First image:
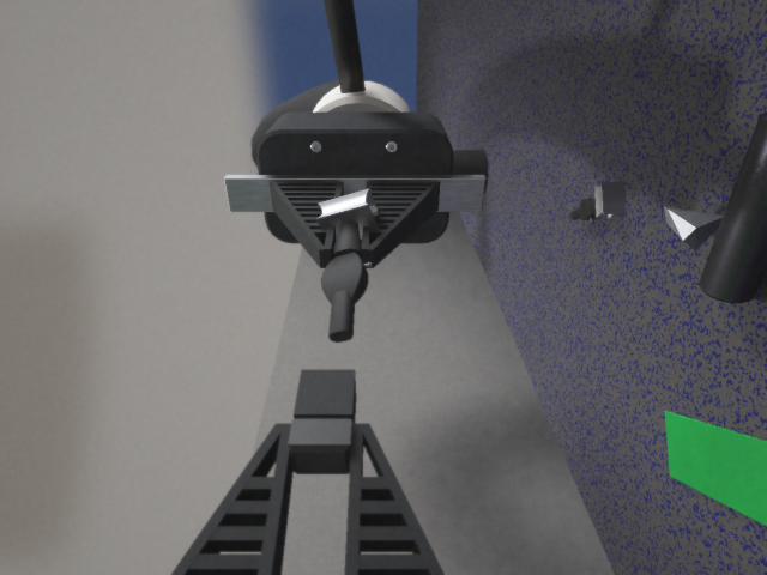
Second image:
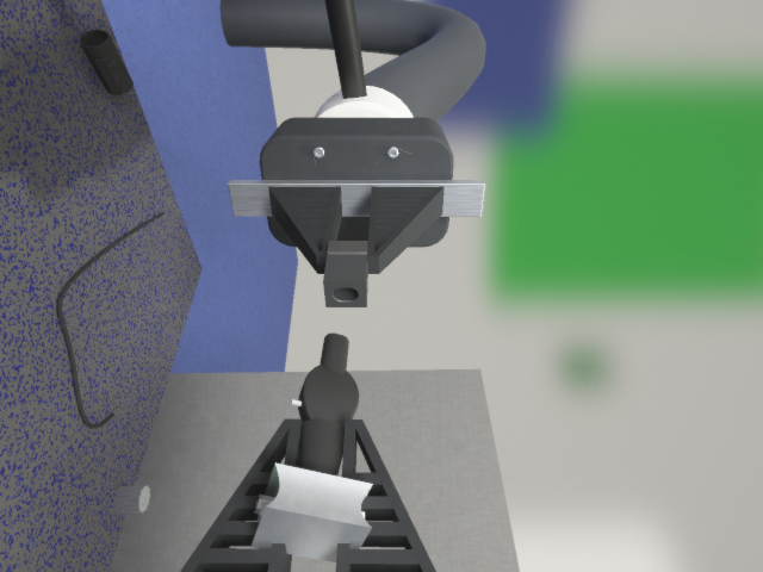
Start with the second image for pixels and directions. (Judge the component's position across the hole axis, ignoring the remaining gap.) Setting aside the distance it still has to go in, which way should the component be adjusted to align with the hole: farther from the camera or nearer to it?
Nearer

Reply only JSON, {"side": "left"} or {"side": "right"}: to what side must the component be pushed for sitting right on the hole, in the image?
{"side": "right"}

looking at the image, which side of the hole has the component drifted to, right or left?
left

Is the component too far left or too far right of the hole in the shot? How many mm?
Left, 1.4 mm

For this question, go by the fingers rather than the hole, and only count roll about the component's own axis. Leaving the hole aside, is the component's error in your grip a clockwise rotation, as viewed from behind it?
Yes

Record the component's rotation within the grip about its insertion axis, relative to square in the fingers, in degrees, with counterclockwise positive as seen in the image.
-19°

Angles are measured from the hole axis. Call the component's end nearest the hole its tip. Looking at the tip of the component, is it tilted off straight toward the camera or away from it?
Away

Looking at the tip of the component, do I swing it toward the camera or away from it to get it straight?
Toward

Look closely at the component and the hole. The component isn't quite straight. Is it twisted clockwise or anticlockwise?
clockwise

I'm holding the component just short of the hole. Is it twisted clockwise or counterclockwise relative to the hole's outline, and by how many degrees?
Clockwise, 19 degrees.

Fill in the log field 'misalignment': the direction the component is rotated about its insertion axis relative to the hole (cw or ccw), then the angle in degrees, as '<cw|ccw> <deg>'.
cw 19
